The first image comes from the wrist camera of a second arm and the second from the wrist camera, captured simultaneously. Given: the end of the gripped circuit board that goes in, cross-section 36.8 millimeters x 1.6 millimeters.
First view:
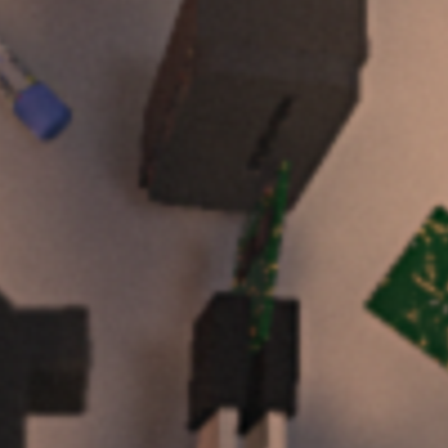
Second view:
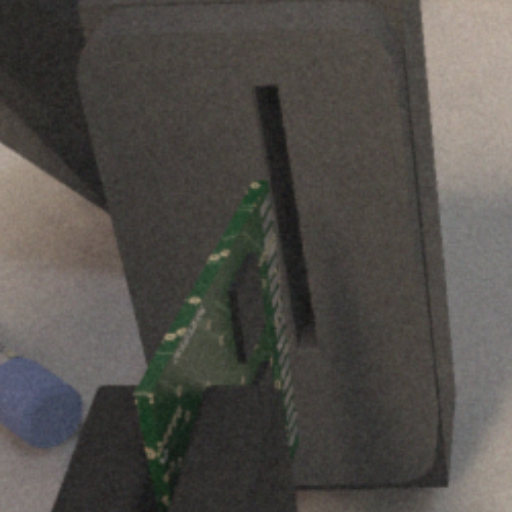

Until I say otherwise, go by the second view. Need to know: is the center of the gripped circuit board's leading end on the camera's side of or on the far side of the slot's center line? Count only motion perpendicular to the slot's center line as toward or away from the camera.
far side
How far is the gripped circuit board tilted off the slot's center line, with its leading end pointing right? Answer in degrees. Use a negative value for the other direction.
+7
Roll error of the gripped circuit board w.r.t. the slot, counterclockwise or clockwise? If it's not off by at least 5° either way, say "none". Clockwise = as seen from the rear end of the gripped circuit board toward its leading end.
none
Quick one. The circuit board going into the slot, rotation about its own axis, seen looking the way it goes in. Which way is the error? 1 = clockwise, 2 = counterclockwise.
1
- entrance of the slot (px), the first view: [269, 136]
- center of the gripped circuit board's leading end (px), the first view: [263, 198]
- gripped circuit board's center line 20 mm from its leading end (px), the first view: [252, 278]
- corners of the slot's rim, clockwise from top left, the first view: [283, 95], [296, 97], [255, 172], [244, 171]
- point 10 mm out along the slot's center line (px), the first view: [268, 176]
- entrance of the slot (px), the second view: [288, 226]
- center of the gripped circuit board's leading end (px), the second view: [278, 318]
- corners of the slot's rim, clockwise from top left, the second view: [254, 87], [277, 86], [318, 350], [298, 350]
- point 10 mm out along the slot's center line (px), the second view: [277, 272]
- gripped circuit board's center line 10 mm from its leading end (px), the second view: [256, 366]
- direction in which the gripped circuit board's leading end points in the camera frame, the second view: [0.11, -0.59, 0.80]
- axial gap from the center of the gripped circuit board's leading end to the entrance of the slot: 13 mm
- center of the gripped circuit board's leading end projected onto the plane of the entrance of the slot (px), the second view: [293, 256]
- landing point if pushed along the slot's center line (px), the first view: [264, 144]
